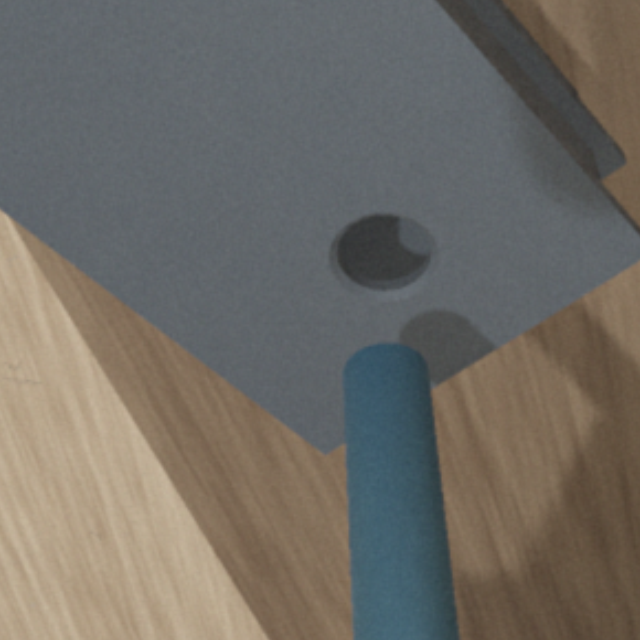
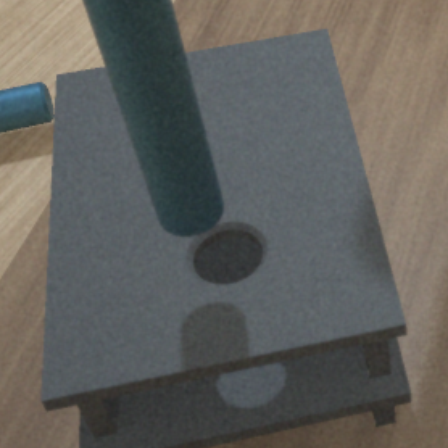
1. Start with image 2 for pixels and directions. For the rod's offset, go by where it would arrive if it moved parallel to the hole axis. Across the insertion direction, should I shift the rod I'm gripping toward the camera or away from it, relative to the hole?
I should shift it away from the camera.
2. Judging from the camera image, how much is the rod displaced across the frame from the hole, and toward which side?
3 mm toward the left
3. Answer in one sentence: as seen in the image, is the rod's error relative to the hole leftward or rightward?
Its error is leftward.
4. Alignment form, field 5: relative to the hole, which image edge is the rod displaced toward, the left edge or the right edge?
Left edge
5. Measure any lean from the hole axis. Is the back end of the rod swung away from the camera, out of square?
No
